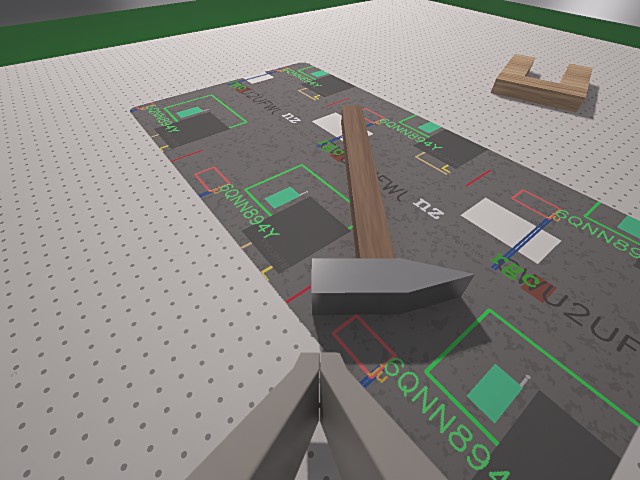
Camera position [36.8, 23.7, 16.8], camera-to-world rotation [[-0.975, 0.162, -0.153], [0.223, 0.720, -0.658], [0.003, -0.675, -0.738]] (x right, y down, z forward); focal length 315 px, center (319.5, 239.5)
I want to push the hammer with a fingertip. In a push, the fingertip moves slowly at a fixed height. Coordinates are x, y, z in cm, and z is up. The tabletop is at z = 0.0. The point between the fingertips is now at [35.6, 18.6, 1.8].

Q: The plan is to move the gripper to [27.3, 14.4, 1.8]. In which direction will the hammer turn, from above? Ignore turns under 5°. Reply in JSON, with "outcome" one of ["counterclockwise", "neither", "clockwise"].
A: {"outcome": "counterclockwise"}
